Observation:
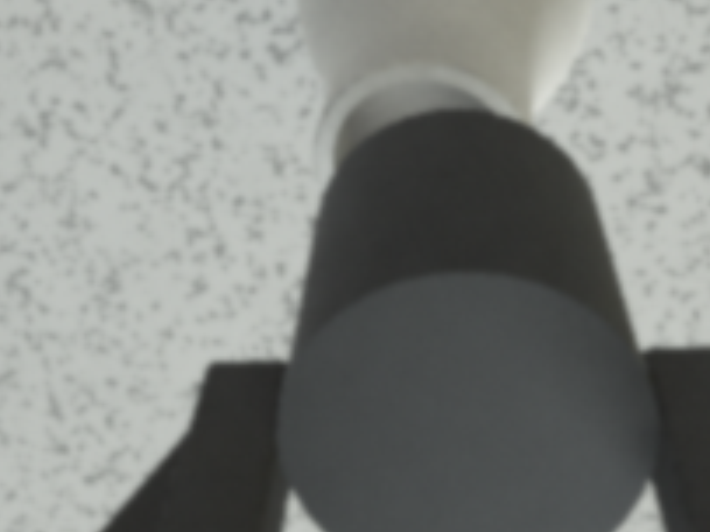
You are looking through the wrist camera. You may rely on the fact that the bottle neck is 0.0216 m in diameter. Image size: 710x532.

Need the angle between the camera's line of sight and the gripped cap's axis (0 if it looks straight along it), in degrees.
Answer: 28
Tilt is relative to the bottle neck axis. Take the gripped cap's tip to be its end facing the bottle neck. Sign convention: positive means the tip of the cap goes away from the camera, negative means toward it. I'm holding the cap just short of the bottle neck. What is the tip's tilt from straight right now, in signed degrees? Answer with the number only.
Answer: 5
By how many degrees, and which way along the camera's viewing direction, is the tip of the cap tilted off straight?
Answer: 5° away from the camera
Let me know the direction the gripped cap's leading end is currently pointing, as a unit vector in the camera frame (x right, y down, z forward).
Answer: [0.05, -0.36, 0.93]
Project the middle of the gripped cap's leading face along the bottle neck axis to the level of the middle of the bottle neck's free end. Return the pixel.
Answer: [460, 179]
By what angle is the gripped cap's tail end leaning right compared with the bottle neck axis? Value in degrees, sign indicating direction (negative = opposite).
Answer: 3
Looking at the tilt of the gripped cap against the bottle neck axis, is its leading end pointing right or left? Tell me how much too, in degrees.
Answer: 3 degrees left
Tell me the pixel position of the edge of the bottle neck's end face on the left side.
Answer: [316, 153]
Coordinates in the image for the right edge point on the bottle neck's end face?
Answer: [530, 172]
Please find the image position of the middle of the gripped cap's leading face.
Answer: [457, 239]
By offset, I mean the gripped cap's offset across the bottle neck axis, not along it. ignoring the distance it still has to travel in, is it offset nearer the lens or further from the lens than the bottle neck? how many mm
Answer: further from the lens, 1 mm
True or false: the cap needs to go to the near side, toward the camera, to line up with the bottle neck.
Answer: True
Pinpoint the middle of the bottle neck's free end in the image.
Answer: [422, 163]
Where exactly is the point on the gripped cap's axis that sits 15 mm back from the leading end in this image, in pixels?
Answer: [461, 330]
